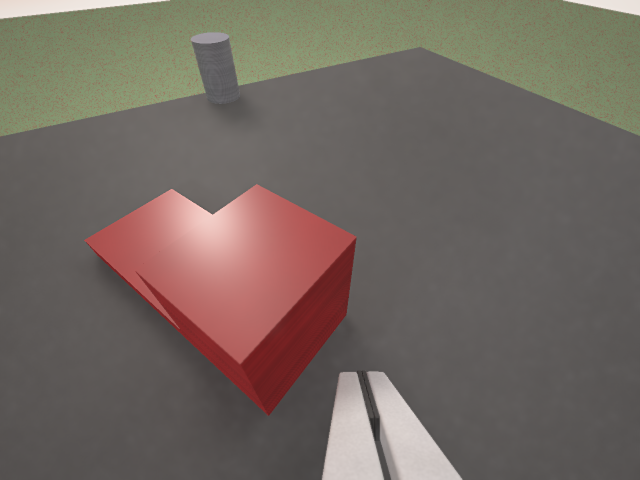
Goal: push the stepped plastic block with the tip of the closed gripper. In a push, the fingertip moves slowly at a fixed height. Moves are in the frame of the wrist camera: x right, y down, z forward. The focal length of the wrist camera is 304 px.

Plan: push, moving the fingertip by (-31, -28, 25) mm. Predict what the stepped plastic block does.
It slides, and turns counterclockwise by about 5° (seen from above).

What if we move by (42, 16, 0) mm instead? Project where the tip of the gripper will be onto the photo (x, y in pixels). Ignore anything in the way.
(469, 420)
